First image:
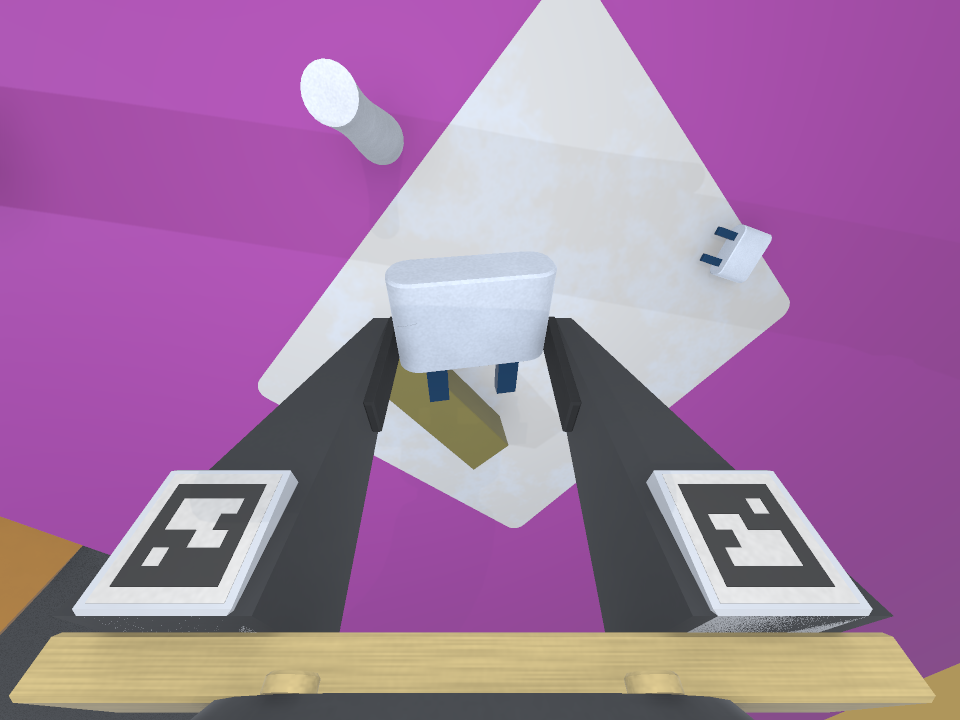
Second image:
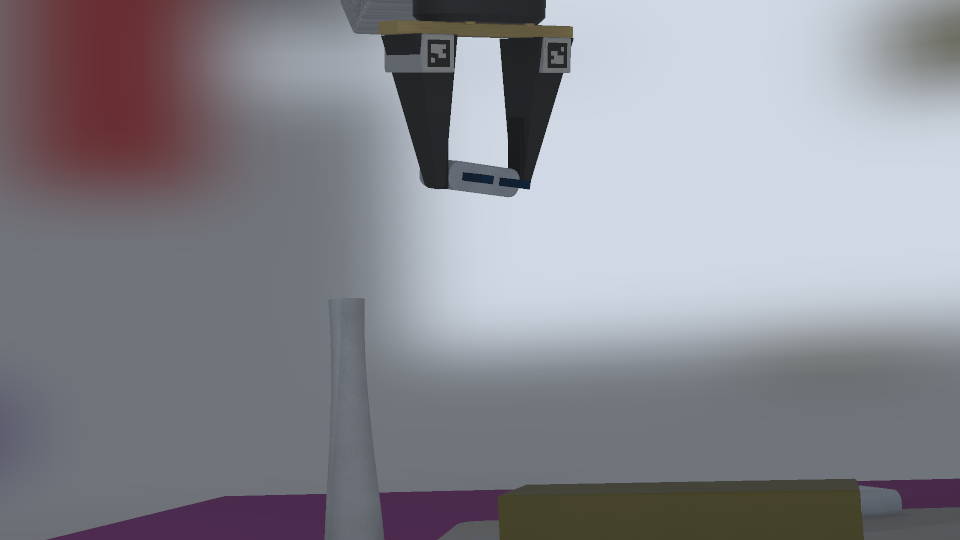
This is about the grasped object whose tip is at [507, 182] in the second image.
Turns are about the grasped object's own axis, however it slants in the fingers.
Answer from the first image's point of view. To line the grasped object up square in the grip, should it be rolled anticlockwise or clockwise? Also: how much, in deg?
Clockwise, 9 degrees
